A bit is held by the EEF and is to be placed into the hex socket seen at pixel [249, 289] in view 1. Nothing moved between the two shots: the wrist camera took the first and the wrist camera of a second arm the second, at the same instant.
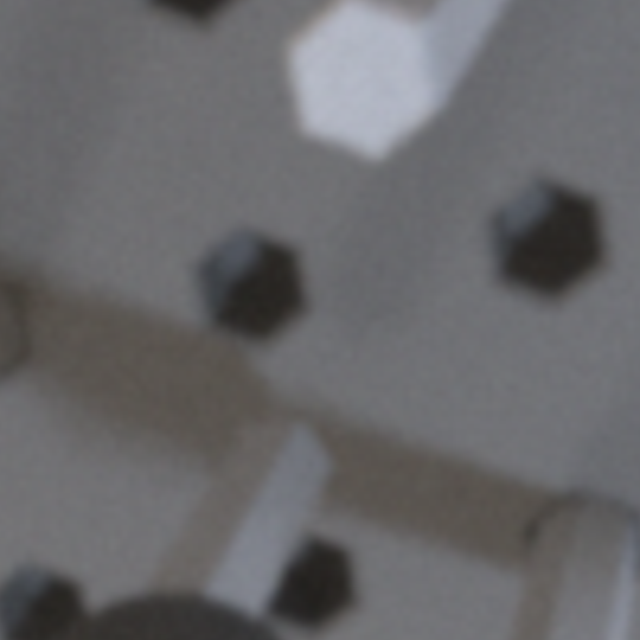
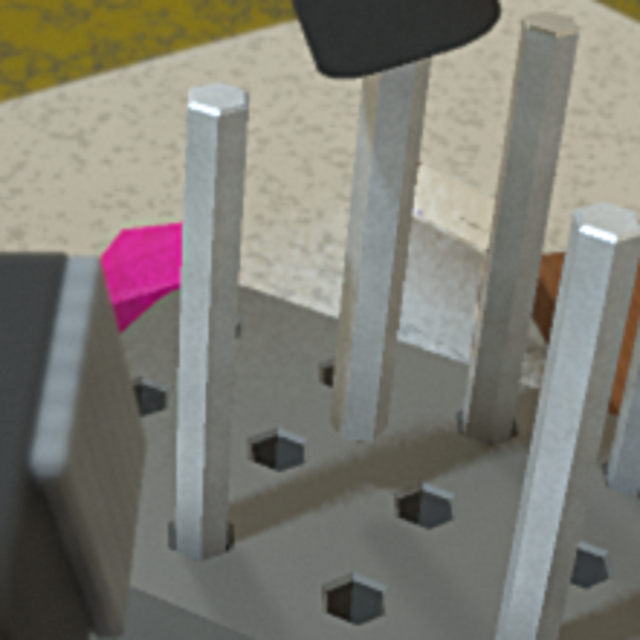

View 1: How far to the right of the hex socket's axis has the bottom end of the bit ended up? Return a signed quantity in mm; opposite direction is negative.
4.7

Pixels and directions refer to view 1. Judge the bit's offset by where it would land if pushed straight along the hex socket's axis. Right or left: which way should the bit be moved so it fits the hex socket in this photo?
left

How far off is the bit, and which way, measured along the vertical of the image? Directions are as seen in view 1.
10.0 mm toward the bottom
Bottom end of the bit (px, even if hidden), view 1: [279, 465]
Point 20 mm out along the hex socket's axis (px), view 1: [197, 360]
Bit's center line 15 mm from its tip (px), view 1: [243, 531]
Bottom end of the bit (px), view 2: [358, 427]
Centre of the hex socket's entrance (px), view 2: [425, 505]
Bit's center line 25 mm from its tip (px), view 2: [373, 278]
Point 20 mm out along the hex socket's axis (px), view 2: [441, 395]
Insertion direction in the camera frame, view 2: [-0.12, 0.80, 0.59]
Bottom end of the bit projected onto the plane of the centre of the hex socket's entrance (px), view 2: [351, 489]
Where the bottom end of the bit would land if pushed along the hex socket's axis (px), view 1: [304, 419]

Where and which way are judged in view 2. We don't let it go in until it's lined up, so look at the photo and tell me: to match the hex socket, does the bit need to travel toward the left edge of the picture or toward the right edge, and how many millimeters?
Toward the right edge, 11.0 mm

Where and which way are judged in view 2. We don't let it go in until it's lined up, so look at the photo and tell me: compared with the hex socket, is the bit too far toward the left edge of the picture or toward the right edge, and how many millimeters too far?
Toward the left edge, 11.0 mm
